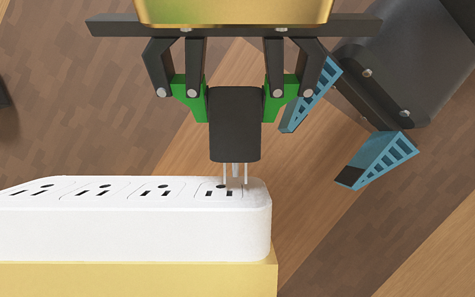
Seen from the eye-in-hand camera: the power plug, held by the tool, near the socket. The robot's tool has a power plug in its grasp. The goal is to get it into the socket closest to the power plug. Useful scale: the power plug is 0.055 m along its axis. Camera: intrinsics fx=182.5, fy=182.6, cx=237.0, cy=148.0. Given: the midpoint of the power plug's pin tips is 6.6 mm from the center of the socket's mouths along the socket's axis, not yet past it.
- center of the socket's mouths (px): [219, 190]
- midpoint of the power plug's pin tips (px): [235, 179]
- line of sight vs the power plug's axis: 70 deg
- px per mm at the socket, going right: 1.6
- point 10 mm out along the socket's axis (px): [219, 175]
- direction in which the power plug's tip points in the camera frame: [0.00, 0.98, 0.17]
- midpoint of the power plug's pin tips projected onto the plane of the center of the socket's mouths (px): [235, 189]
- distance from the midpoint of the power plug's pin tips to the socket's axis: 10.1 mm
